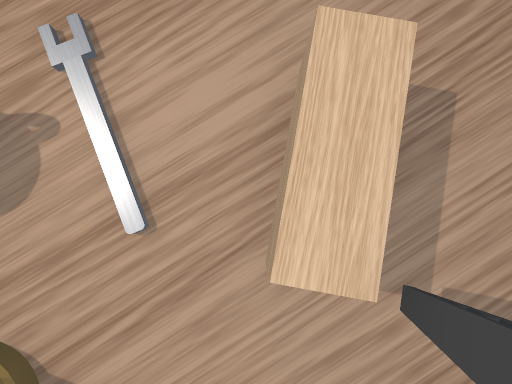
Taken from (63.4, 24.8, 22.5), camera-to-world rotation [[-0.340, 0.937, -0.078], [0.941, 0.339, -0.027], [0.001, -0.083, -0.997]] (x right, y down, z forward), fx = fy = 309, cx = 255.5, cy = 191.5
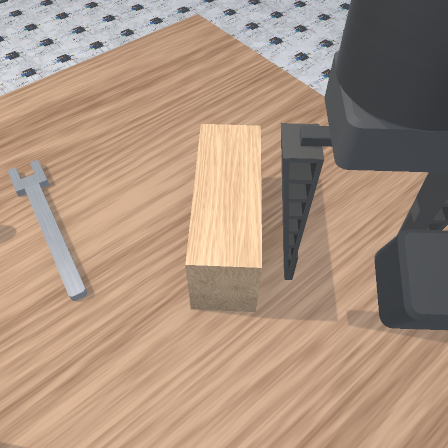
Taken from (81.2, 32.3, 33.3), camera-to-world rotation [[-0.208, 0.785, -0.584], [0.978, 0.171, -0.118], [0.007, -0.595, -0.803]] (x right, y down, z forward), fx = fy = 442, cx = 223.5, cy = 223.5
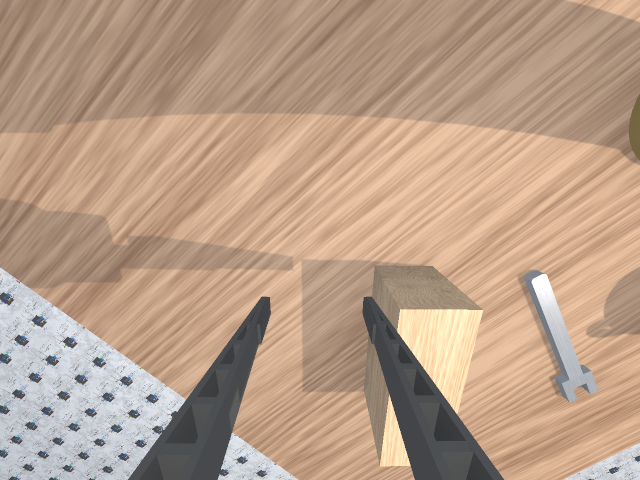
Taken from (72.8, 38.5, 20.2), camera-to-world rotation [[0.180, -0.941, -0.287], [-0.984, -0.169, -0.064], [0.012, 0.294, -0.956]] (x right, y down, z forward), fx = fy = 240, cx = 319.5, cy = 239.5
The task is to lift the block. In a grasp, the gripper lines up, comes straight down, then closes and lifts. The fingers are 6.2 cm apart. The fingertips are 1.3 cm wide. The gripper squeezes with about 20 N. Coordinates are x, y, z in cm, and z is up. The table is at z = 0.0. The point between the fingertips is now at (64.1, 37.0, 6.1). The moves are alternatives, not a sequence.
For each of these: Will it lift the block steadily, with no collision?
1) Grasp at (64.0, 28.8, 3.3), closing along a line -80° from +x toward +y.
Yes.
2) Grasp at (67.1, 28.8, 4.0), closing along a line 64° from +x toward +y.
No.
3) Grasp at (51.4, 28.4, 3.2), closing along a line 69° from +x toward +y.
No.
